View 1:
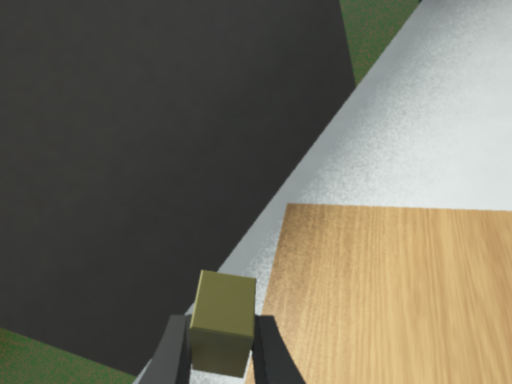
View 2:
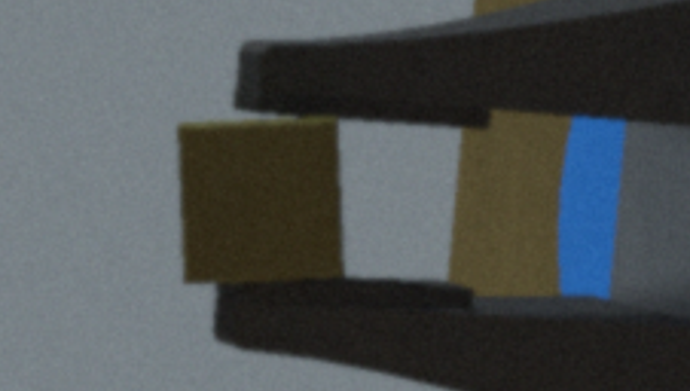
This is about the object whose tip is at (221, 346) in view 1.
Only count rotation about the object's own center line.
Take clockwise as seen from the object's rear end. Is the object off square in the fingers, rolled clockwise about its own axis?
Yes
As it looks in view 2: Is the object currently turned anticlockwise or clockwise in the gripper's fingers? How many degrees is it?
8° anticlockwise
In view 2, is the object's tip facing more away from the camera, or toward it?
Toward
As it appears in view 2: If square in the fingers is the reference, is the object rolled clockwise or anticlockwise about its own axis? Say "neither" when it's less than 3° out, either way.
Anticlockwise
